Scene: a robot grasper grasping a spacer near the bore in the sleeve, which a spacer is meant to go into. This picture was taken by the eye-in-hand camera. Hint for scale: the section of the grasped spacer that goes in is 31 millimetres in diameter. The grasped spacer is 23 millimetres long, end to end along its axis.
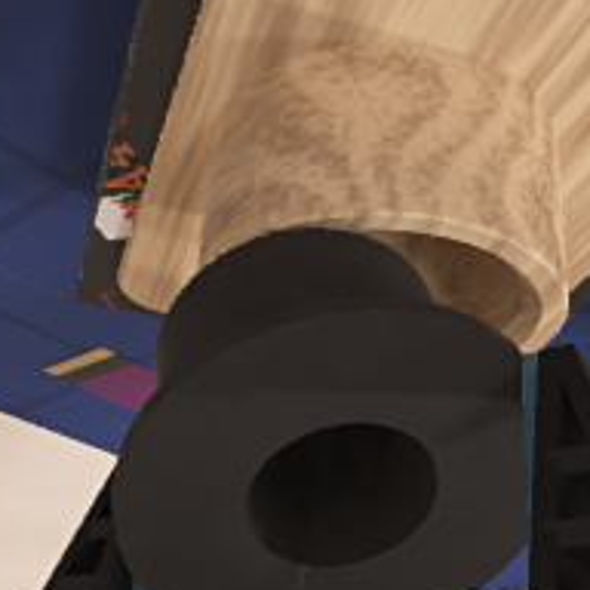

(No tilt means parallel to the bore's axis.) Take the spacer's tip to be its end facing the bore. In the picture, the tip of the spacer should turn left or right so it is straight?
right

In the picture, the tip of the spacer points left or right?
left

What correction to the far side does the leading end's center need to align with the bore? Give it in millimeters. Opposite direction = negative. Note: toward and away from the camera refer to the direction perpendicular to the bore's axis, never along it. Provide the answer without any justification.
5.7

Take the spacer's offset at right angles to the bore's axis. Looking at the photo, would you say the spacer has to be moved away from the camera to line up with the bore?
Yes

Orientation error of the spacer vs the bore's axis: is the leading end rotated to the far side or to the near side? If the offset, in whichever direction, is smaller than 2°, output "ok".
Far side

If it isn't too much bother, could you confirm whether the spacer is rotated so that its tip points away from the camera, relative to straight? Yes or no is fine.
Yes

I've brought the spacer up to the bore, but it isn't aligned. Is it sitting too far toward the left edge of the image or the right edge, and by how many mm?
The left edge, 8.7 mm

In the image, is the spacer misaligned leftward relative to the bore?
Yes
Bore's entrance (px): (377, 315)
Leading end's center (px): (298, 351)
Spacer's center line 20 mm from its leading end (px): (336, 478)
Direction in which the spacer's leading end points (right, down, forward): [-0.14, -0.56, 0.82]
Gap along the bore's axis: 7.9 mm
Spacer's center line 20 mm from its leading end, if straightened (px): (287, 530)
